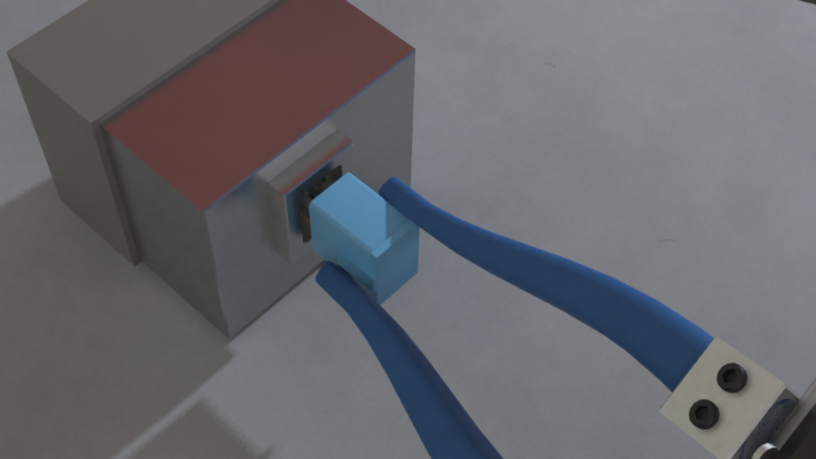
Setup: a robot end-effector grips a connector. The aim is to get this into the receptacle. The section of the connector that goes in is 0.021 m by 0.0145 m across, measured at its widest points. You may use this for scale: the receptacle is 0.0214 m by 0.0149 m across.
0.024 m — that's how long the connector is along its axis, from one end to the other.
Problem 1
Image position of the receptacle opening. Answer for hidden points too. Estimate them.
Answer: [322, 205]
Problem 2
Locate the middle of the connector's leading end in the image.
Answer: [330, 211]
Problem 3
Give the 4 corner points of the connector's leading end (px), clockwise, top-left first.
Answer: [307, 203], [349, 169], [351, 219], [312, 251]
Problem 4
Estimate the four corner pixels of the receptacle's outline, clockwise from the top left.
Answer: [298, 196], [341, 162], [343, 212], [303, 246]
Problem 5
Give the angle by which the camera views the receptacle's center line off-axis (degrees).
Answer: 63 degrees
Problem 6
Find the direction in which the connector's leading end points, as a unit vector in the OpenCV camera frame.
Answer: [-0.73, -0.56, 0.39]
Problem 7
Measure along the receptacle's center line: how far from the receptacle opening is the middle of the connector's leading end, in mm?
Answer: 2.9 mm
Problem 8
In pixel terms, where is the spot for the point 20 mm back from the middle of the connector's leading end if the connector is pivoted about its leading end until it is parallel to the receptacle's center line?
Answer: [386, 256]
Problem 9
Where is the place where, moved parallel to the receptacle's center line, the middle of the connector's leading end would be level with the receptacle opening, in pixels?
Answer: [322, 204]
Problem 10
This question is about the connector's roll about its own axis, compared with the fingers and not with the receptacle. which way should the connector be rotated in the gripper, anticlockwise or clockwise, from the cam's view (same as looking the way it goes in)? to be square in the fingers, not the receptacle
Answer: anticlockwise
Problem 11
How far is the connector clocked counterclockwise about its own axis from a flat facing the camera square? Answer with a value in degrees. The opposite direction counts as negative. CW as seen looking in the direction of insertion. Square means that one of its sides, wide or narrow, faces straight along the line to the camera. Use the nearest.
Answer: -26
